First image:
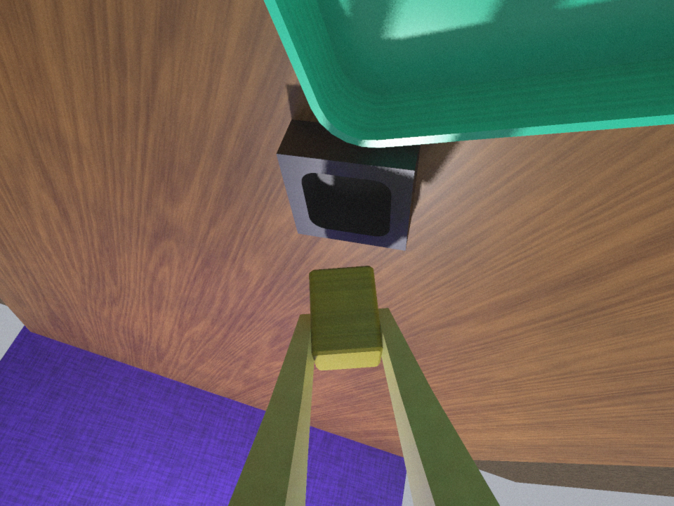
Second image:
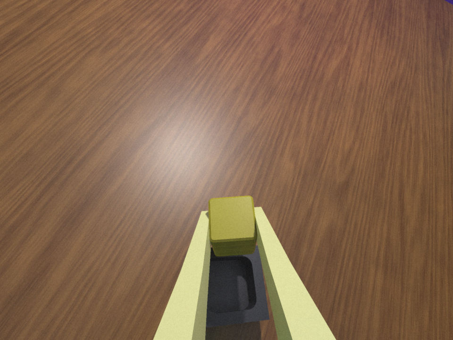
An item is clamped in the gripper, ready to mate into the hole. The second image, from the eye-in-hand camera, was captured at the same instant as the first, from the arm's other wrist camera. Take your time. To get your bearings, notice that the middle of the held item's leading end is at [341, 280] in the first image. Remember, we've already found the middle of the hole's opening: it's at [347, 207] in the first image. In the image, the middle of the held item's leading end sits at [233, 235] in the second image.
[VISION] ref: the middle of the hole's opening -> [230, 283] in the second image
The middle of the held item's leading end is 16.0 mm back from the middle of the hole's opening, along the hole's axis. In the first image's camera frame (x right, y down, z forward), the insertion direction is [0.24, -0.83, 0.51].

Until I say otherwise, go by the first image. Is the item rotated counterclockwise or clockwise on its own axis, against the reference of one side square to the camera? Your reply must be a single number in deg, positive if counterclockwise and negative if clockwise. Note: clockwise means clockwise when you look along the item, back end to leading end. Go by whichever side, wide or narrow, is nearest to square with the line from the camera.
0
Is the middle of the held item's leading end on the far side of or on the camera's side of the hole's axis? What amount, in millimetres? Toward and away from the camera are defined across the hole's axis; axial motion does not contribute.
far side, 25 mm
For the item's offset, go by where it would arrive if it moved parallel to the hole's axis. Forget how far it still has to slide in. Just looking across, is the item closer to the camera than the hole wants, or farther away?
farther away
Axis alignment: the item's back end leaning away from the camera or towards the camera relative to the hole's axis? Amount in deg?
away, 1°
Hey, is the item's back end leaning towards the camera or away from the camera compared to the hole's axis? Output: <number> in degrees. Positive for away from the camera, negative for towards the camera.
1
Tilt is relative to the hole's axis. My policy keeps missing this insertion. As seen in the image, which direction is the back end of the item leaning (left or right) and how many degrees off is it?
Right, 18 degrees
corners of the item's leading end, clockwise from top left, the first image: [311, 269], [370, 265], [369, 289], [316, 293]
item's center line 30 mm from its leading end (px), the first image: [347, 357]
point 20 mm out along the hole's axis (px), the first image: [333, 253]
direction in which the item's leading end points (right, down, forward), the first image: [-0.06, -0.88, 0.48]
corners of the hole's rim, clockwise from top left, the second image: [204, 258], [250, 255], [257, 308], [207, 314]
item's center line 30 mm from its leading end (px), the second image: [232, 218]
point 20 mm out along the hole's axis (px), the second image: [240, 279]
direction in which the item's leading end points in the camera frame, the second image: [0.04, 0.50, 0.86]
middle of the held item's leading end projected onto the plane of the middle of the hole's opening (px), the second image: [226, 241]
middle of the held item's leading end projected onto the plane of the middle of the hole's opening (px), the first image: [351, 246]
